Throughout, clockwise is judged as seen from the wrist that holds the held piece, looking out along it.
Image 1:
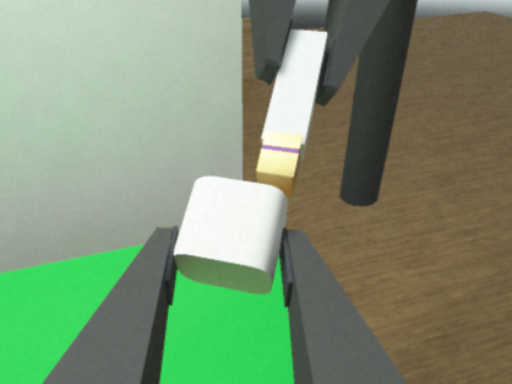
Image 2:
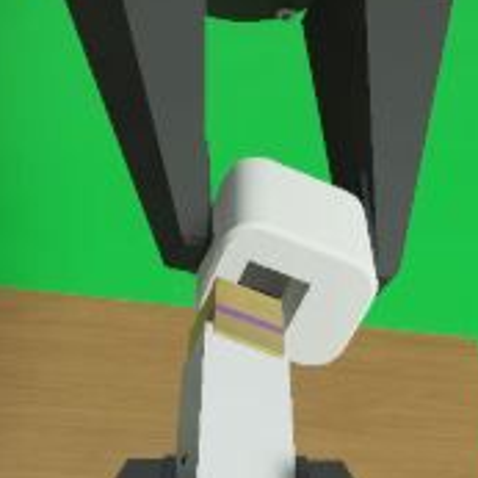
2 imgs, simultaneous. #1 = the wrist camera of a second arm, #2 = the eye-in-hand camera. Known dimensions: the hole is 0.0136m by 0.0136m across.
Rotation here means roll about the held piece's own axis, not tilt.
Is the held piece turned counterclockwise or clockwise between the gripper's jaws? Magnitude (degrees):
Clockwise, 23°
